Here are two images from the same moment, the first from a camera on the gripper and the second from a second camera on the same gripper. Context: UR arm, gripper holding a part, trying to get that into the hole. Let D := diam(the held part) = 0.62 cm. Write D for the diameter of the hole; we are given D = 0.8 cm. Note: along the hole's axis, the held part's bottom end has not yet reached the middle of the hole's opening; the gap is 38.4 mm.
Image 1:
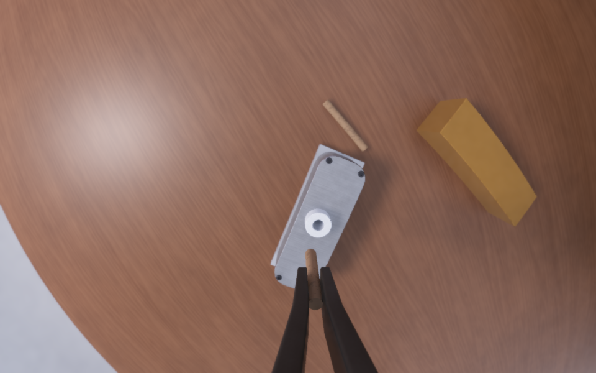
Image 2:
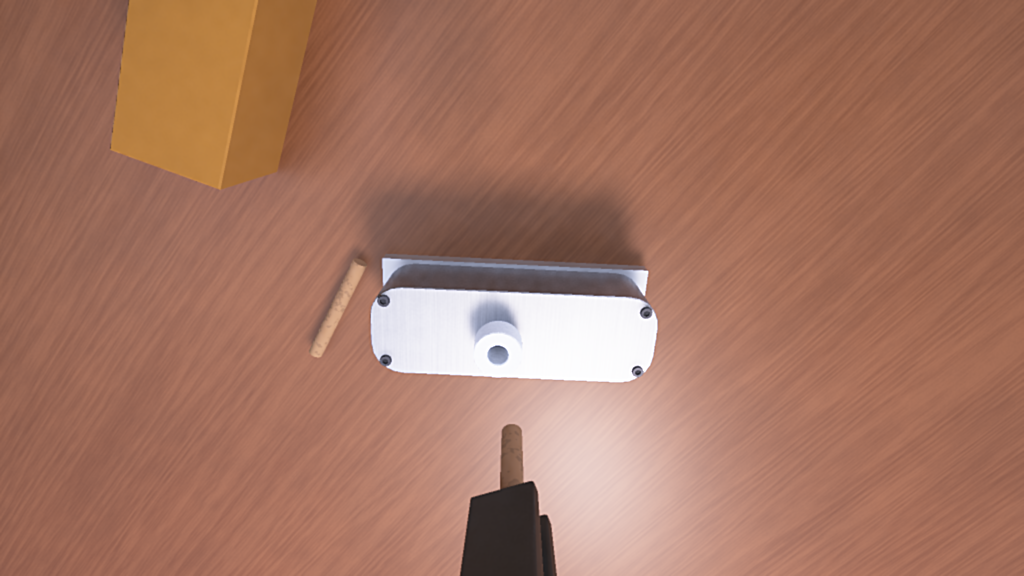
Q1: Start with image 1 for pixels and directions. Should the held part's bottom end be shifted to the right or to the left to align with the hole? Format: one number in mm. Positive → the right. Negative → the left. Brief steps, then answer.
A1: Tip at (310, 253), hole at (318, 225)
Gap along the axis ≈ 38.4 mm
Pushed straight in, it lands at (308, 229)
Its miss has a component of 10.6 px to the left
Scale that way ≈ 1.45 px/mm
Offset = 10.6 / 1.45 = 7.3 mm
Answer: 7.3
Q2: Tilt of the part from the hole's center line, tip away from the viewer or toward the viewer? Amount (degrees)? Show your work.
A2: If it were straight, the part would be seen about 26° from end-on
It's seen about 26° from end-on
Its tail end leans 26 - 26 = 0°
Answer: 0°
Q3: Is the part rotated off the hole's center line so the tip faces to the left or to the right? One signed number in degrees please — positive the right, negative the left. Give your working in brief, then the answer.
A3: Tip at (310, 253)
30 mm back along its center line: (313, 280)
If it were straight, that would be at (313, 280)
The difference has a component of 0.0 px to the right
At about 2.12 px/mm, that's 0.0 / 2.12 = 0.0 mm
Its tail end leans asin(0.0 / 30) = 0° that way
Answer: 0
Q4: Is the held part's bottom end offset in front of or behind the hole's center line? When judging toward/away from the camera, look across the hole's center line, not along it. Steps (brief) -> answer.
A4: Image 1: tip at (310, 253), hole at (318, 225)
Image 2: tip at (511, 432), hole at (497, 355)
Let g be the gap along the axis, d the offset away from image 1's camera, and s the offset to the right in image 1
s ≈ -7.3 mm
In image 1 it looks 14.8 mm out along the axis: 0.35 g + 0.94 d + 0.05 s = 14.8
In image 2 it looks 22.4 mm out along the axis: 0.46 g - 0.45 d - 0.76 s = 22.4
Solving: g = 38.4 mm, d = 1.8 mm
Answer: Behind
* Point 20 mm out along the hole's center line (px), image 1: (320, 236)
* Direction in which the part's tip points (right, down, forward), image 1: [0.00, -0.21, 0.98]
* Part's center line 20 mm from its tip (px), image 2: (511, 479)
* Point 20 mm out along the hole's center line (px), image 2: (496, 383)
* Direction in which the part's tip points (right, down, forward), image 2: [0.00, -0.34, 0.94]
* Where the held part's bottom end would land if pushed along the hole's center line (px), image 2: (511, 369)
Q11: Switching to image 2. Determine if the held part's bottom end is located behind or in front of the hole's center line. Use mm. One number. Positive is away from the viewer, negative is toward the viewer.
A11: 5.5
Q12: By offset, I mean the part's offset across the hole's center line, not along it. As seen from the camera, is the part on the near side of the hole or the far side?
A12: far
